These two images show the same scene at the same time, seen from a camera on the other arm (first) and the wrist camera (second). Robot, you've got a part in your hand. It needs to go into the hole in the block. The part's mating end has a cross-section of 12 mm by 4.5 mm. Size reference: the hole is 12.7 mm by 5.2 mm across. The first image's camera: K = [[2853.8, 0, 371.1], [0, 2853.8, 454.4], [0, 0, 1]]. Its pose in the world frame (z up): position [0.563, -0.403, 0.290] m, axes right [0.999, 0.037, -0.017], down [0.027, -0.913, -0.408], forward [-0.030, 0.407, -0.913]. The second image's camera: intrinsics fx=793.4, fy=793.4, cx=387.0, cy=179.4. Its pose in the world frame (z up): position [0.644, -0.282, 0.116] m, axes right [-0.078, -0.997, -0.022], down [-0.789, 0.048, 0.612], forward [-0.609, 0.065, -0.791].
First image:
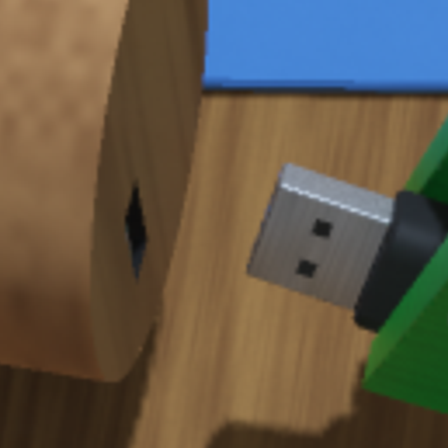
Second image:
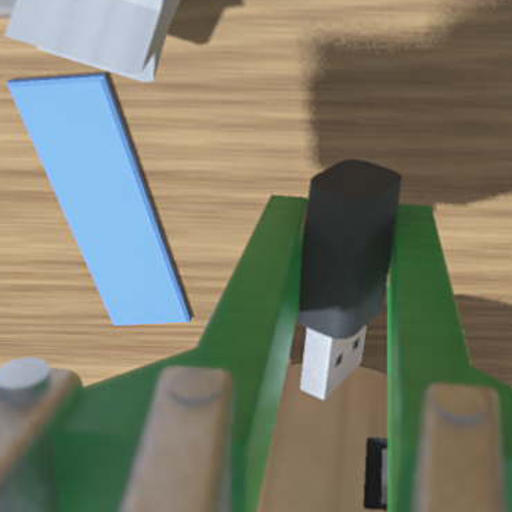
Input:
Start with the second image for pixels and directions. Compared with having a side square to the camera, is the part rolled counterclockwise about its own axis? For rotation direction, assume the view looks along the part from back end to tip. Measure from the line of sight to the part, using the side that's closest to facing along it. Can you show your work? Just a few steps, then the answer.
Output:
Across its tip, its midline runs from (319, 370) to (343, 381)
Square to the camera, that would run from (317, 374) to (345, 377)
So it's rolled about 27° clockwise
Final answer: no

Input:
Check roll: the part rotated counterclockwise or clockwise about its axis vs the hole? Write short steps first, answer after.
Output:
Across its tip, its midline runs from (319, 370) to (343, 381)
Matched to the hole, that would run from (317, 374) to (345, 377)
So it's rolled about 28° clockwise
Final answer: clockwise

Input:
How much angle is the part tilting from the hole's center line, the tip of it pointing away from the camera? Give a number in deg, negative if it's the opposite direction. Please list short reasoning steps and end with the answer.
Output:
If it were straight, the part would be seen about 38° from end-on
It's seen about 53° from end-on
Its back end leans 53 - 38 = 15° away from the camera, so its tip points toward the camera
Final answer: -15

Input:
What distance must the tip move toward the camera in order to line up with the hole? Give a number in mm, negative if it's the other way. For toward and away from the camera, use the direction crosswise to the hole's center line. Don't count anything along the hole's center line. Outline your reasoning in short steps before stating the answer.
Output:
The second image: tip at (331, 376), hole at (381, 472)
The first image: tip at (264, 218), hole at (136, 231)
Let g be the gap along the axis, d the offset away from the second image's camera, and s the offset to the right in the second image
s ≈ -9.2 mm
In the second image it looks 13.4 mm out along the axis: 0.53 g + 0.85 d + 0.05 s = 13.4
In the first image it looks 12.6 mm out along the axis: 0.98 g + 0.16 d - 0.09 s = 12.6
Solving: g = 10.4 mm, d = 9.8 mm
Final answer: 9.8

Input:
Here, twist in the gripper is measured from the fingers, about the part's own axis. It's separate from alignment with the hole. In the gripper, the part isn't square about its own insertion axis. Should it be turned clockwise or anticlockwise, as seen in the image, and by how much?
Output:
anticlockwise, 28°

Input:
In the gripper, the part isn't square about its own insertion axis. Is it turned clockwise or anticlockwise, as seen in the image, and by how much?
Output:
clockwise, 28°

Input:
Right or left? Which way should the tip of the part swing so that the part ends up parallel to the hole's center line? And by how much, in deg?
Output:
3 degrees right

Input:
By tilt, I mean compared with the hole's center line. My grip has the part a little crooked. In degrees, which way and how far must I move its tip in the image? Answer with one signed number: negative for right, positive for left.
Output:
-3°
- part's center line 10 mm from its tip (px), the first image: (356, 249)
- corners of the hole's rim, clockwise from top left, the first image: (135, 176), (147, 239), (136, 284), (123, 223)
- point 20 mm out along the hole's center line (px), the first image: (336, 264)
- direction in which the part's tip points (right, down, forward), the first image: [-0.94, -0.31, -0.12]
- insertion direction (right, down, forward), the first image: [-0.98, -0.17, 0.09]
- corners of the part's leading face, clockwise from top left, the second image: (299, 389), (338, 352), (361, 363), (323, 401)
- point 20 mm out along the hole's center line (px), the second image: (390, 394)
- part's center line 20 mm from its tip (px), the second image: (345, 268)
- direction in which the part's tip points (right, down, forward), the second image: [-0.13, 0.91, 0.39]
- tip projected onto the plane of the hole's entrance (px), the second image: (329, 415)
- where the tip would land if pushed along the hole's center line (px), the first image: (164, 202)

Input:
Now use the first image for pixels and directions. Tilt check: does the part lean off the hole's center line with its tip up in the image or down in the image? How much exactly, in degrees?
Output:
9 degrees up

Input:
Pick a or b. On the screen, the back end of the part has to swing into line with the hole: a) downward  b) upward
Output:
b
